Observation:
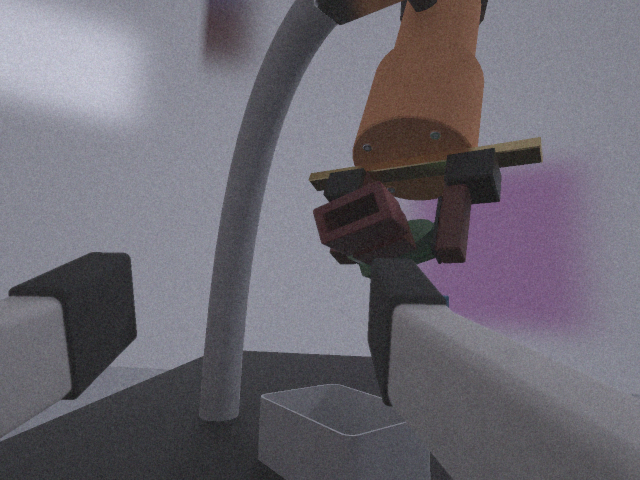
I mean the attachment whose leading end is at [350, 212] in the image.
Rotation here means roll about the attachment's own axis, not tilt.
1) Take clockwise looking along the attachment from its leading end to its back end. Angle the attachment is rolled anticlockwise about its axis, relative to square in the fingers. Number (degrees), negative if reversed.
20
